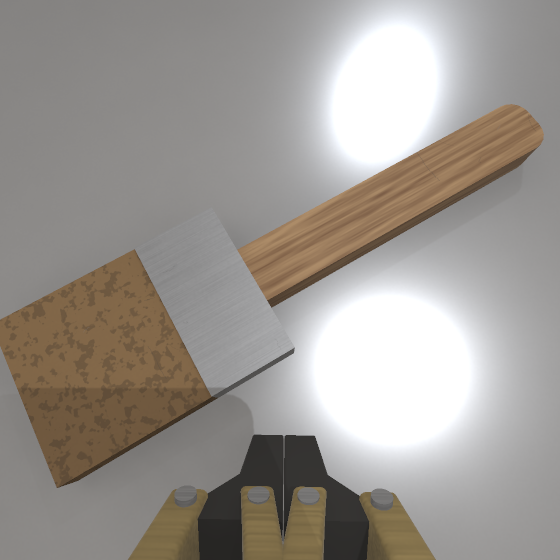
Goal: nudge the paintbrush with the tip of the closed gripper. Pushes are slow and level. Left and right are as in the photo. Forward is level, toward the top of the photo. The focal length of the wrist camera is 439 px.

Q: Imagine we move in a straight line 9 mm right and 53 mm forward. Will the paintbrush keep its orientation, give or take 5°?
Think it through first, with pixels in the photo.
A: The push goes from [283, 463] to [313, 275].
In the photo, it goes mostly up.
The center of mass is at [247, 283].
The push's line passes right of the center of mass.
Pushing up, right of the center of mass, turns it counterclockwise.
Answer: No

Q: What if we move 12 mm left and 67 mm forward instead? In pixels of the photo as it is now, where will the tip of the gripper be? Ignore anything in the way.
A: [244, 231]

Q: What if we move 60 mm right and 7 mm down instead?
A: [496, 460]
